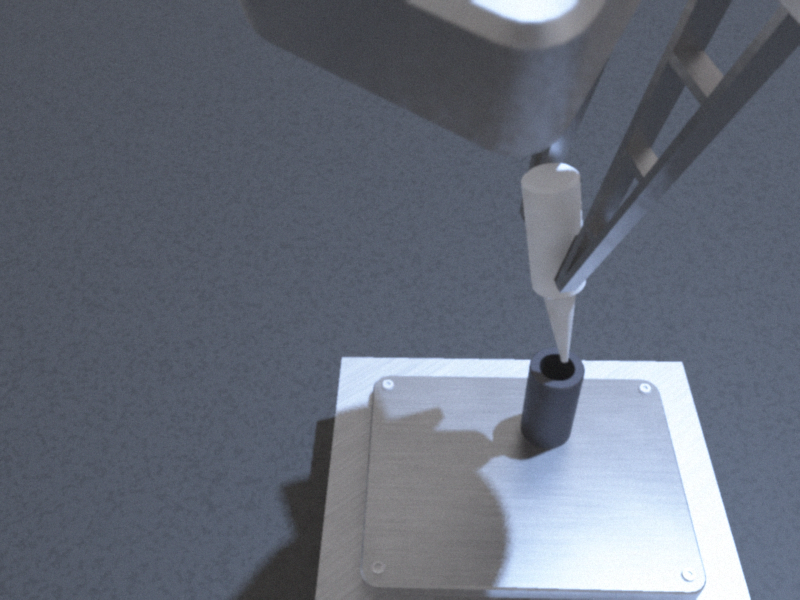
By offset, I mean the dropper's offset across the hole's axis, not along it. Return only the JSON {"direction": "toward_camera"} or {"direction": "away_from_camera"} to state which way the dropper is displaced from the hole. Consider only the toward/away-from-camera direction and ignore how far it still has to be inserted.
{"direction": "toward_camera"}
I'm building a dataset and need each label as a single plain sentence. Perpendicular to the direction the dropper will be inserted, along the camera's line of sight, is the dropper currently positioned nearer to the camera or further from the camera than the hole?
It is positioned nearer to the camera.
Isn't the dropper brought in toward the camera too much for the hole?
Yes
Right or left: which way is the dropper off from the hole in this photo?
It's off to the right.
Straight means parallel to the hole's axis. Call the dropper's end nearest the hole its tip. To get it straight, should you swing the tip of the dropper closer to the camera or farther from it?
farther
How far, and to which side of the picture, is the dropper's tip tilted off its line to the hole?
11.4° to the right
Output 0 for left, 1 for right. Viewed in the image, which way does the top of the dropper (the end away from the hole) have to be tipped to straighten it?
1
